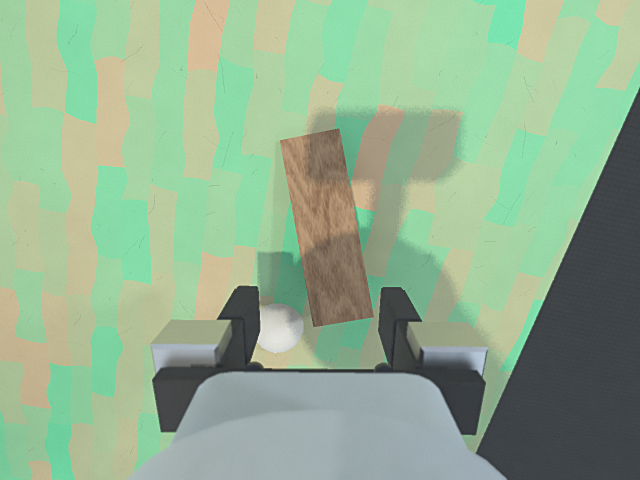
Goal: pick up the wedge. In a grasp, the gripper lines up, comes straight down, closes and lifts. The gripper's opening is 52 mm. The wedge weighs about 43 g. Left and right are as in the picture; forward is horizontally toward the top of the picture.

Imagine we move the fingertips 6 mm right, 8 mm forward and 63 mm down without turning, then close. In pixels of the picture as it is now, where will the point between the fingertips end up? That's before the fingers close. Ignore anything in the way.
(330, 247)

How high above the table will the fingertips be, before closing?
9 mm

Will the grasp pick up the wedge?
Yes.
